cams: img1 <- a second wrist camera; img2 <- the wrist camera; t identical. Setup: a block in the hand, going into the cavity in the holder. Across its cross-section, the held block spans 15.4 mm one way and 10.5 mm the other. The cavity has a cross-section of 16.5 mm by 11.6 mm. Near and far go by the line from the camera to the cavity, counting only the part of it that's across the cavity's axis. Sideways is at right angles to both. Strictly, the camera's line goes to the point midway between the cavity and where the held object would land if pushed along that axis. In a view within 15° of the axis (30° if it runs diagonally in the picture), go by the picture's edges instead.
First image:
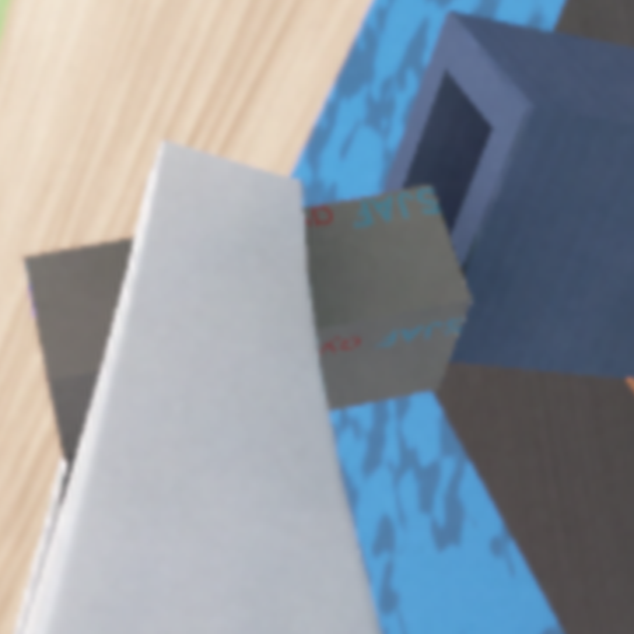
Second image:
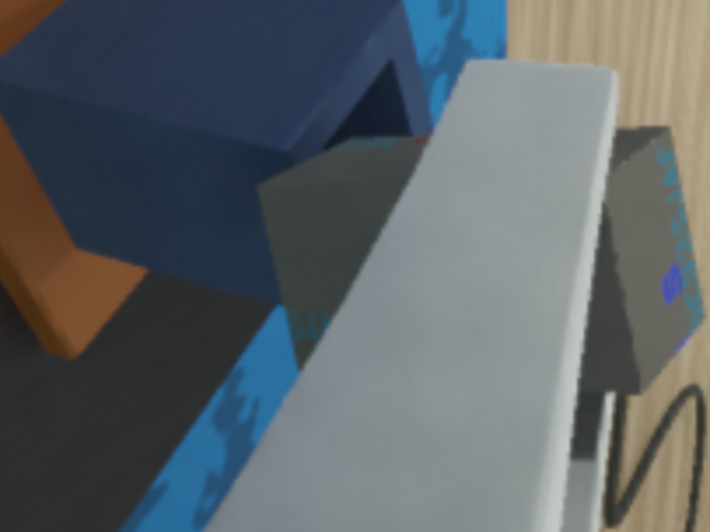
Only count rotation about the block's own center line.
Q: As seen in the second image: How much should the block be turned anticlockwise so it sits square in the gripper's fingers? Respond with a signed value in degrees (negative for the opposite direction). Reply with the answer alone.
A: 18
